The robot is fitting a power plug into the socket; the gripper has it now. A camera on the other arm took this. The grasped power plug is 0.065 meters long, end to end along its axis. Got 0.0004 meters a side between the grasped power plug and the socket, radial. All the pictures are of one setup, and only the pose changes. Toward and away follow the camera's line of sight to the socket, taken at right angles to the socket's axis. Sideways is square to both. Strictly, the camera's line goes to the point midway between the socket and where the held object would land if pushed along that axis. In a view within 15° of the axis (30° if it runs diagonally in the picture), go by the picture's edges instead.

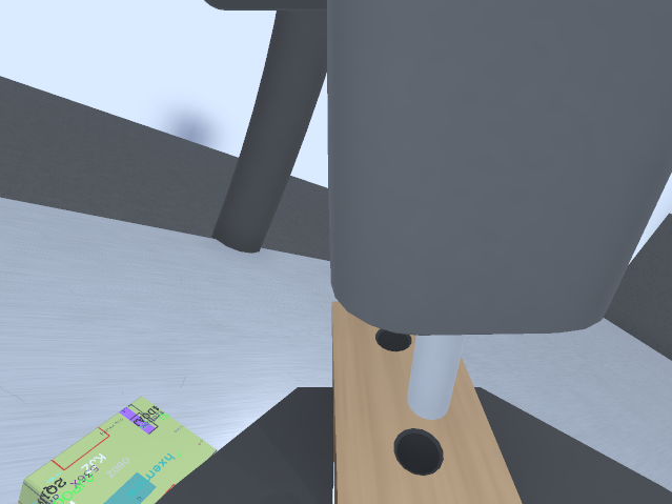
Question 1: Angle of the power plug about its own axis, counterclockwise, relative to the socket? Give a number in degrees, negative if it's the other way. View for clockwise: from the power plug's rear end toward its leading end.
0

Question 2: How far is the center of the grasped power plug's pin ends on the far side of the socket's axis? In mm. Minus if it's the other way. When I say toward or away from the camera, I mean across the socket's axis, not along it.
0.0

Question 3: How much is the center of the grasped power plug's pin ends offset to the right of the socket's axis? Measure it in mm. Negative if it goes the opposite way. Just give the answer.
0.0

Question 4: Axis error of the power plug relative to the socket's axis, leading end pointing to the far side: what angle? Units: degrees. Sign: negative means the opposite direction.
0

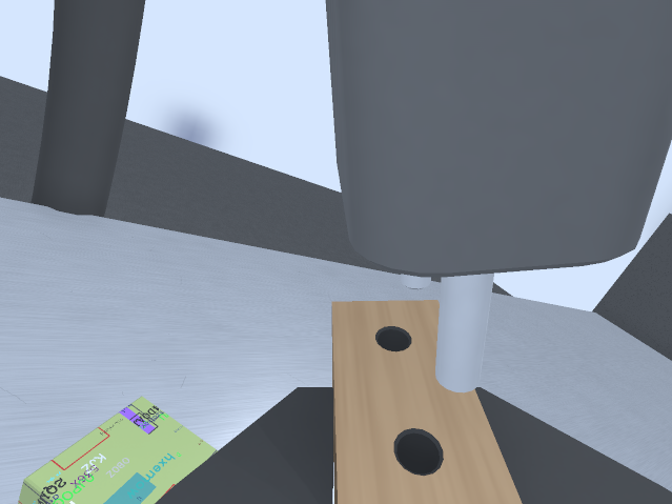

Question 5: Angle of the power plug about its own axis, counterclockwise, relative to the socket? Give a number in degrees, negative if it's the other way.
1

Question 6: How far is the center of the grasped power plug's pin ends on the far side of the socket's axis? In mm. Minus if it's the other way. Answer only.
0.9

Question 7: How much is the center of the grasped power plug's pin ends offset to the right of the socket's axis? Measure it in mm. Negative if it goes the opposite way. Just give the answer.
2.4

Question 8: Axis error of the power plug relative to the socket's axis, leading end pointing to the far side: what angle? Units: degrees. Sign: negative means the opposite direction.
-2

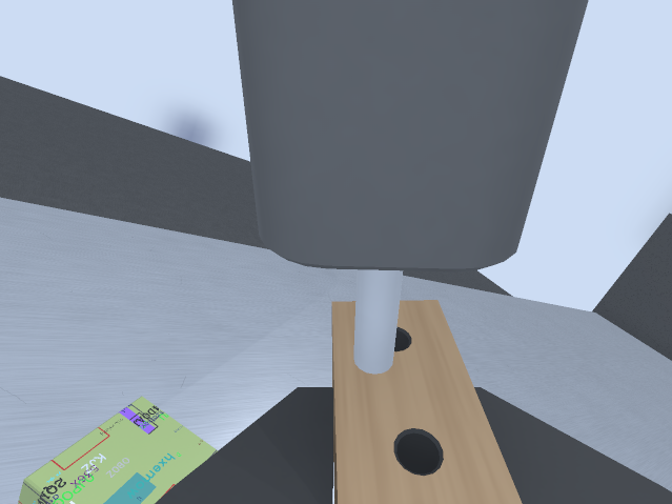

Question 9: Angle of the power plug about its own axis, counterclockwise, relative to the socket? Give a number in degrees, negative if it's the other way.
-4

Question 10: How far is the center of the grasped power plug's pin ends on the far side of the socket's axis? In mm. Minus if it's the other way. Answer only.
2.4

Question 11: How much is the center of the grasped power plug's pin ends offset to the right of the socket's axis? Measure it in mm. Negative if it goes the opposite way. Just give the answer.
-5.6

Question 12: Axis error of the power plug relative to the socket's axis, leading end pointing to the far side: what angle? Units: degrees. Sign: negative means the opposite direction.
0

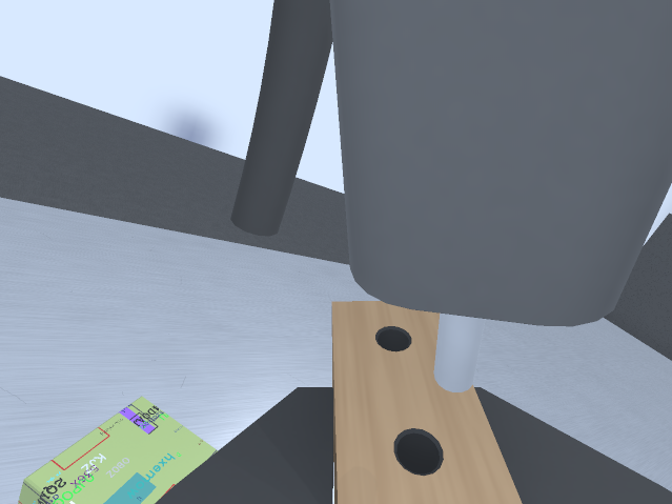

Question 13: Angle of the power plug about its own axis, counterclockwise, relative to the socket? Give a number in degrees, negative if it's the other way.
-17

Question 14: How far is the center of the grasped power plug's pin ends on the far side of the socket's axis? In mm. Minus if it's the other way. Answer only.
4.9

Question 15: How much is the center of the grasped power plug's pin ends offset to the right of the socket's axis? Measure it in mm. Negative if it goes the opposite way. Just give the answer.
5.1

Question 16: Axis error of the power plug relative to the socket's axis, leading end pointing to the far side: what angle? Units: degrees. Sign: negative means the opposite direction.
5

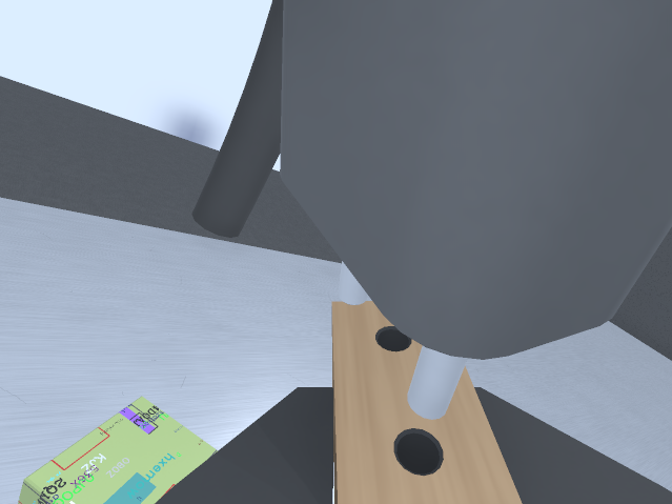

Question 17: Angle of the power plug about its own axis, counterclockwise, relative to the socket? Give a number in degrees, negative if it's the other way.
22

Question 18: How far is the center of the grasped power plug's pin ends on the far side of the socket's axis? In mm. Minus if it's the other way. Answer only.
-1.1

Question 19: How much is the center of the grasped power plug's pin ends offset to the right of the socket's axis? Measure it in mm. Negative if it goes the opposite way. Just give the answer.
-3.3

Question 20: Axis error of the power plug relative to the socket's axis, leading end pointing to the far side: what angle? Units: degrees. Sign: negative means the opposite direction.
0

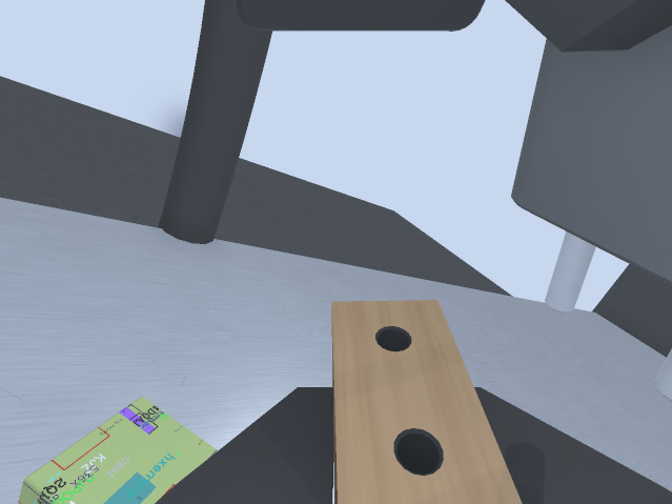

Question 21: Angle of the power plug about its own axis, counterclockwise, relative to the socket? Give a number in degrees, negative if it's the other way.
14

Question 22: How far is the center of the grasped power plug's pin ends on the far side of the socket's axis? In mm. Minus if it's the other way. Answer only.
20.0

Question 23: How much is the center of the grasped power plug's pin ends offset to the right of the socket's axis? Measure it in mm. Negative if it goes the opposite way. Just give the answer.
23.0

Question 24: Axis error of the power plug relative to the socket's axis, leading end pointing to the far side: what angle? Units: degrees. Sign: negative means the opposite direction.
-3

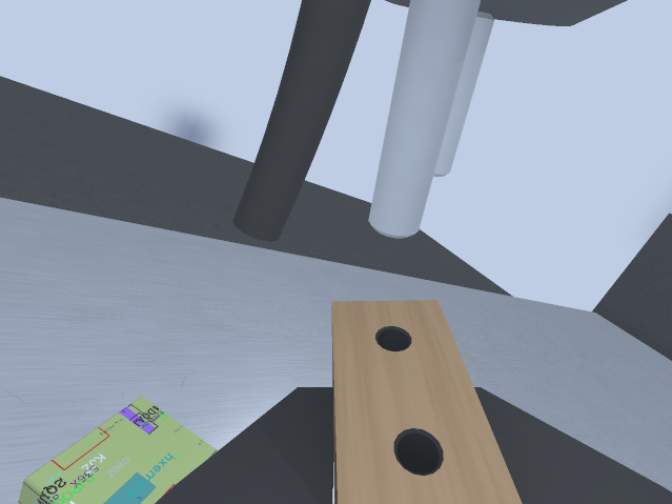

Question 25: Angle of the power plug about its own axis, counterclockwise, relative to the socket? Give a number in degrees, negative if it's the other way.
-24

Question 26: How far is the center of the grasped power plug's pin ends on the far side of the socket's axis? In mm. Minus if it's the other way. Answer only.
1.3

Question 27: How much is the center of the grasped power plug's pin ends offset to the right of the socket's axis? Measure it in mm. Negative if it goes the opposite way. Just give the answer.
-1.5

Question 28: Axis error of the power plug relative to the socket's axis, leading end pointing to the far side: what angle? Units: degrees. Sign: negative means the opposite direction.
-2

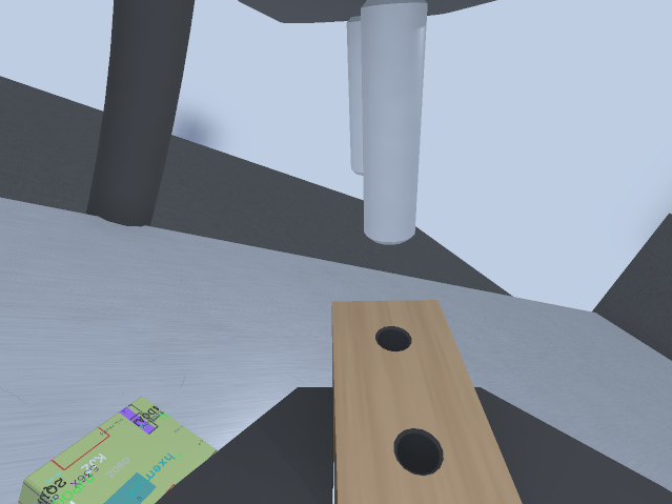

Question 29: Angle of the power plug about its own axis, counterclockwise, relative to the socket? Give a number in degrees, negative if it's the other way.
0

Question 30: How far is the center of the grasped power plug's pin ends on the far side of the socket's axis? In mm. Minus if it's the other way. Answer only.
1.2

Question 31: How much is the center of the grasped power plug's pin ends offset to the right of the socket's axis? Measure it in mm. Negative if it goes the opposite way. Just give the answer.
-5.6

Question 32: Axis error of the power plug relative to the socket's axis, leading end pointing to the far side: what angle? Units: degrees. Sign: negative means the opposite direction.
-2
